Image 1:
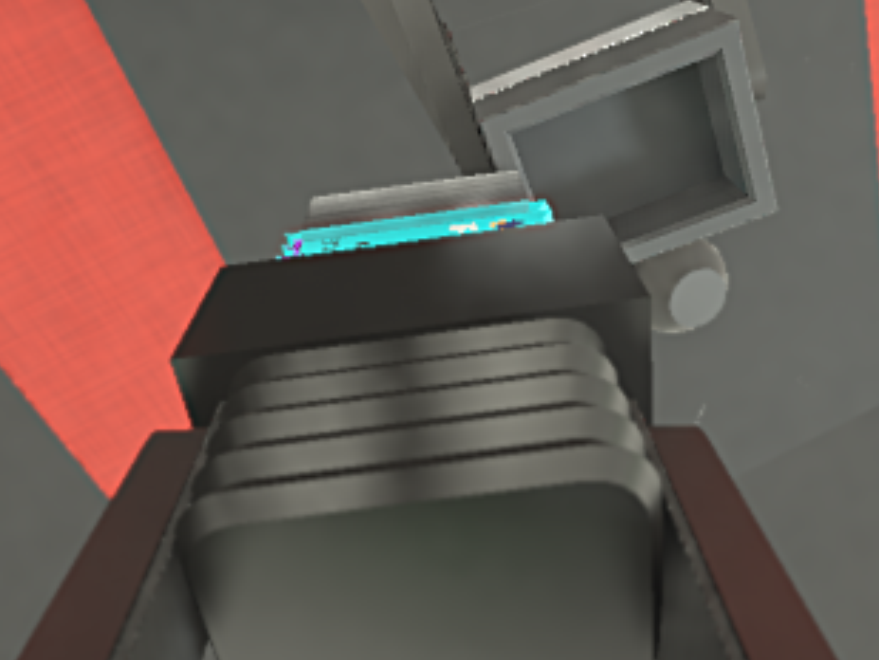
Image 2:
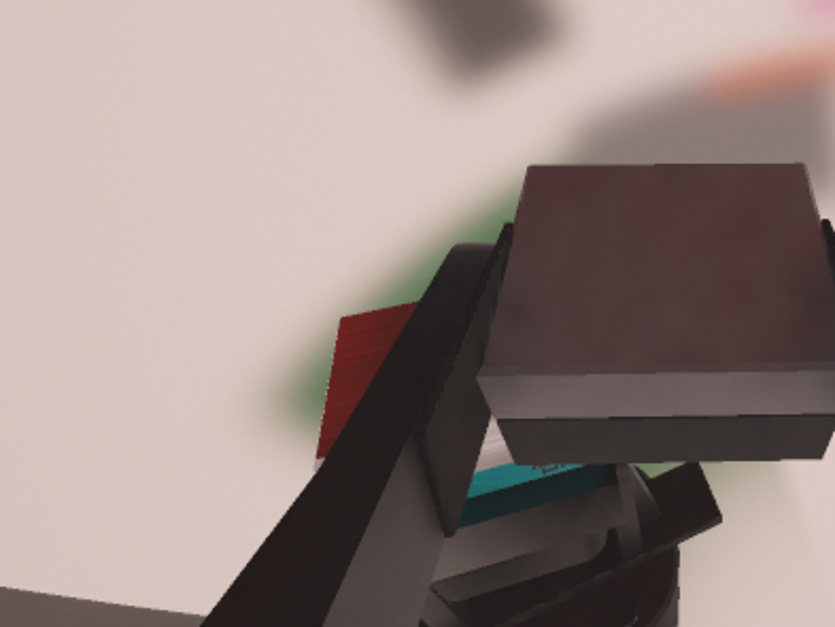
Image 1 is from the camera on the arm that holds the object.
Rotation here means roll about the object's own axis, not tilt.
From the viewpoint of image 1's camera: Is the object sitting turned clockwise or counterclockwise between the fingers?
counterclockwise

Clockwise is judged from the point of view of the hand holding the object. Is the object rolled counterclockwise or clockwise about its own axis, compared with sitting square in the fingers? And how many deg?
8° counterclockwise

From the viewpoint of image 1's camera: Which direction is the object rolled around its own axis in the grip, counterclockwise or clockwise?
counterclockwise
